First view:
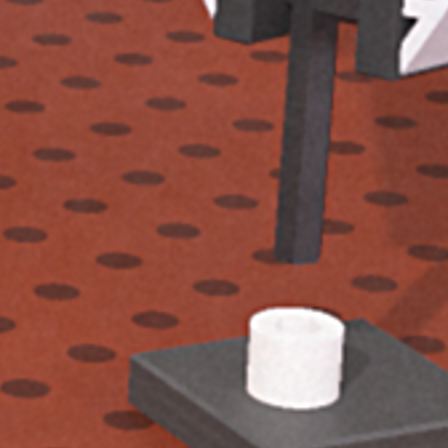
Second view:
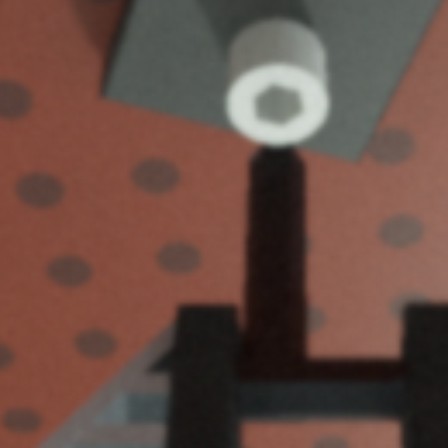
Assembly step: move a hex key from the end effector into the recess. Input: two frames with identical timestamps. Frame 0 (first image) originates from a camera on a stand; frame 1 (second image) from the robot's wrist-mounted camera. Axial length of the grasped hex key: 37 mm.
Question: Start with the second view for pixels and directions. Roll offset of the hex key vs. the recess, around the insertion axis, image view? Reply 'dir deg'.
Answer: ccw 20
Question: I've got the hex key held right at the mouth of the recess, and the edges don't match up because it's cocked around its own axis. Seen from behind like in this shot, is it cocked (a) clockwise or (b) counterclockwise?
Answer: b
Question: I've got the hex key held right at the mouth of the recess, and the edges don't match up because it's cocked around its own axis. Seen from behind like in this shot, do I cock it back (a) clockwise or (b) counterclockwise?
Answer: a
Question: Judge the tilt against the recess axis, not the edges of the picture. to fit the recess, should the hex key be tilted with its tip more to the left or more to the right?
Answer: left
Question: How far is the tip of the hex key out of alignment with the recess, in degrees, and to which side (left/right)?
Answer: 2 degrees, right
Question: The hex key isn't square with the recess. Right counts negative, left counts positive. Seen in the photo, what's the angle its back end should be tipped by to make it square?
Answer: -2°
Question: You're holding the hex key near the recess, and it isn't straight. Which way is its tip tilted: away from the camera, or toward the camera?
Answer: away
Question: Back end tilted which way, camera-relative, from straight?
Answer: Toward the camera.
